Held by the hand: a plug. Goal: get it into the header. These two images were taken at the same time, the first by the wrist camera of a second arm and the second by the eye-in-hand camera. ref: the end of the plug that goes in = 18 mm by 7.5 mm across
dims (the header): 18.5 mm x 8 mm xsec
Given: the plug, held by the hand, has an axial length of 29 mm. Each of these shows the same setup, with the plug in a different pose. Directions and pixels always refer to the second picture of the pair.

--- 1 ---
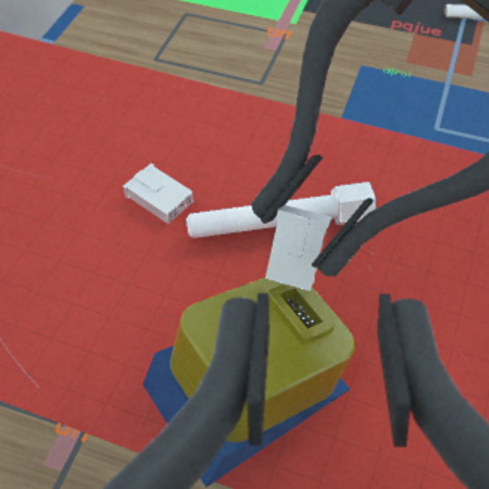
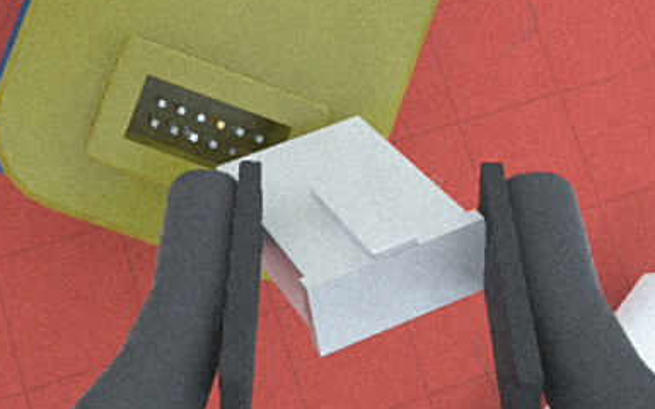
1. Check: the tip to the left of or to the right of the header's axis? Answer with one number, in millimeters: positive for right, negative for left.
9.4
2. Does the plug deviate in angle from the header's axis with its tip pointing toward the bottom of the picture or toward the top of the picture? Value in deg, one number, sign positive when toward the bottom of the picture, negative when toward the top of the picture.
-17
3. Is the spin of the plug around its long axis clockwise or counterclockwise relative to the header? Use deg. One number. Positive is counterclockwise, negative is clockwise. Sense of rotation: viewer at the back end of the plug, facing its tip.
37
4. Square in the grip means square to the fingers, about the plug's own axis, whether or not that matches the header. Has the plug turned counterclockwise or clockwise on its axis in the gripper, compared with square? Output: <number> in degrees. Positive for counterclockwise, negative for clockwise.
11
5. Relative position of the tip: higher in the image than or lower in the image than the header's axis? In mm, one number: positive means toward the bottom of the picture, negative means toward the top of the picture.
3.8

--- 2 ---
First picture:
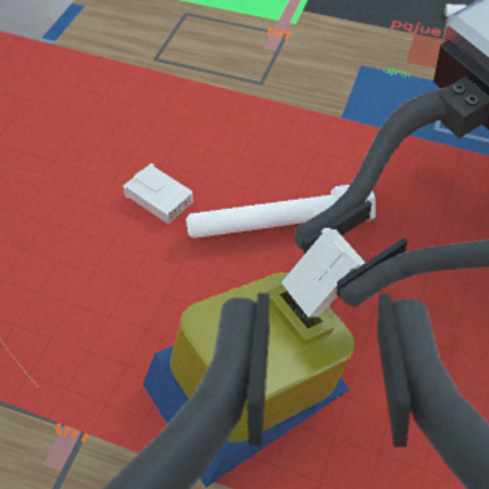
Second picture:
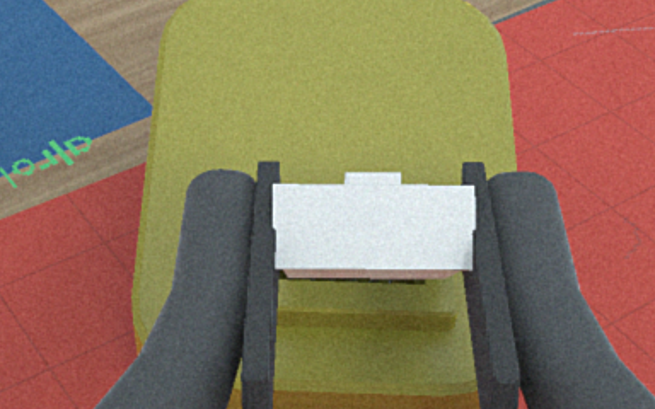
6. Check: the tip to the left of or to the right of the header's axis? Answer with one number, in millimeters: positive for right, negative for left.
2.3
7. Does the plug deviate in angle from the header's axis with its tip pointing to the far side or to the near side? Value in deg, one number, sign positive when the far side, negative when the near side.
26
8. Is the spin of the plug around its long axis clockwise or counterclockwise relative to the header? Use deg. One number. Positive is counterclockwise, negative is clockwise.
1
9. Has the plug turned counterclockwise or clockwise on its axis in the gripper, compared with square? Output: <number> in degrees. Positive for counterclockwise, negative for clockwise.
0
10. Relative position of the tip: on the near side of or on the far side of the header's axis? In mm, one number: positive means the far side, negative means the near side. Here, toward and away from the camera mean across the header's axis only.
0.0

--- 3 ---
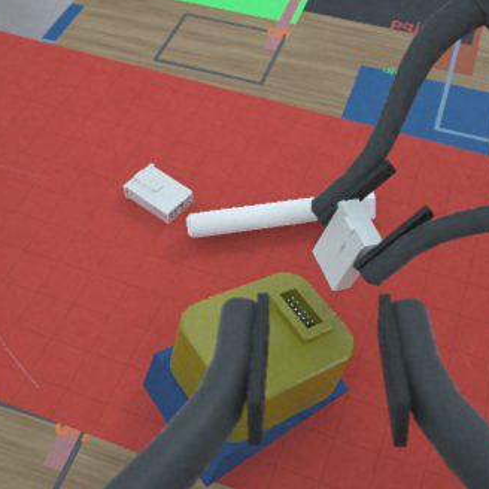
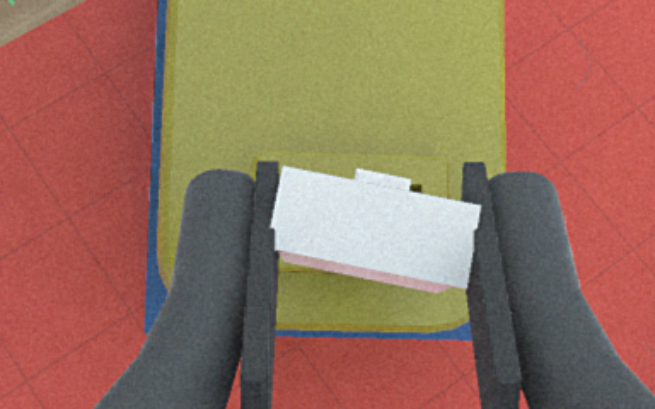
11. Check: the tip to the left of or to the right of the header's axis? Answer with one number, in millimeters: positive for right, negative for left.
-2.0
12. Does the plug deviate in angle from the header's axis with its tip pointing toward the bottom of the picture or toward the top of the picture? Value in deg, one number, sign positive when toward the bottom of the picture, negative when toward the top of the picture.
1
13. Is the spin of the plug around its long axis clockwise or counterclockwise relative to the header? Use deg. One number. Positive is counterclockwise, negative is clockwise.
-10
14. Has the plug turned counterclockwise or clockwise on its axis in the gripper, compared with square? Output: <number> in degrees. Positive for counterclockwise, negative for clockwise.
-11
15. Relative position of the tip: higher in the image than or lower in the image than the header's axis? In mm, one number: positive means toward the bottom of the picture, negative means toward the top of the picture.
5.1

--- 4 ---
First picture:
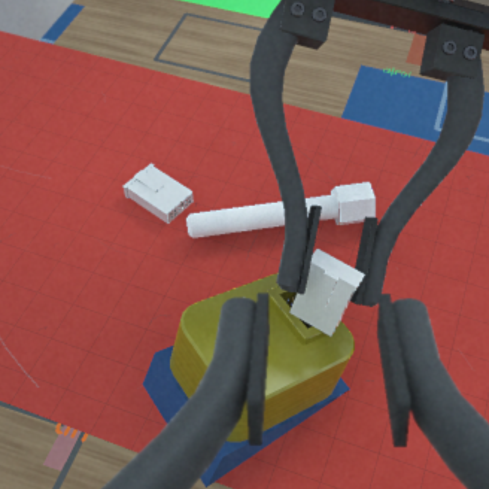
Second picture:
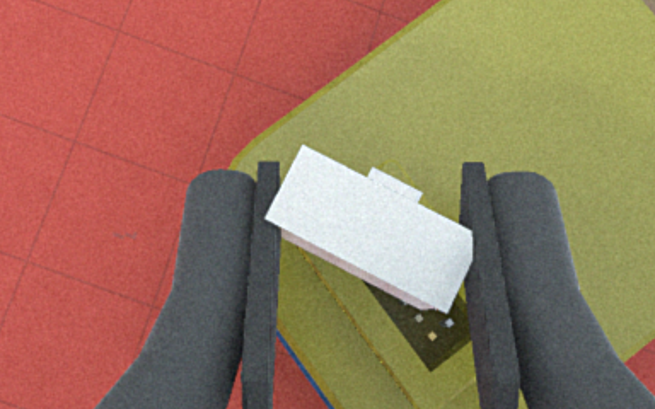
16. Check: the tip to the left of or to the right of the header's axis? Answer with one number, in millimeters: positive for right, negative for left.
-4.9
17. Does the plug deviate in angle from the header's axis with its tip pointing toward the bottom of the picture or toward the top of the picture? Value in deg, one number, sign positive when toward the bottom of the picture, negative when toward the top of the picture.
0
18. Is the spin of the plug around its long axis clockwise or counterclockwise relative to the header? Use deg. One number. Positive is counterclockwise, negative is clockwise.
26
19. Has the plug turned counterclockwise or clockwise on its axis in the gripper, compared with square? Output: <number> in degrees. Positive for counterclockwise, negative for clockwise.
-27
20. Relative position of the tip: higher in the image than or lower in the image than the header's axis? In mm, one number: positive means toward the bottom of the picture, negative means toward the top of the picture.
-4.6
